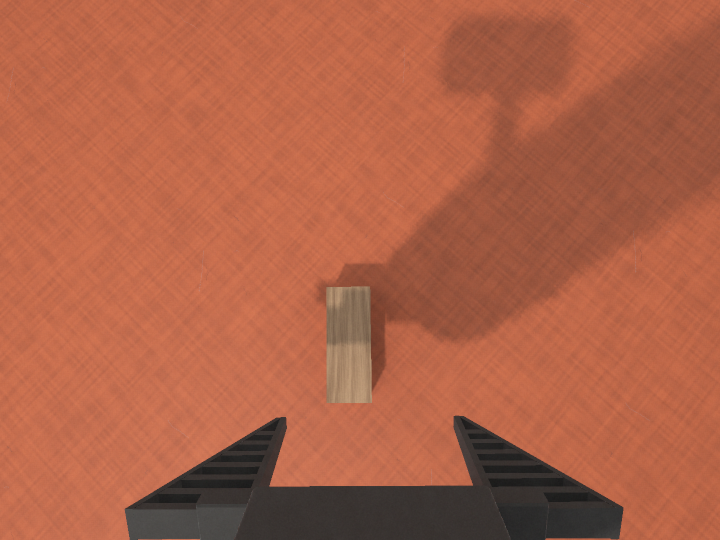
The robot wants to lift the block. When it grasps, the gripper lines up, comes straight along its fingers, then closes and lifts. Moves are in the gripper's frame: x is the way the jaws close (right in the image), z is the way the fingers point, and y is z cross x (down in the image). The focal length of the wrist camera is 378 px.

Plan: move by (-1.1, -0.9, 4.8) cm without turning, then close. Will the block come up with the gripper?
No
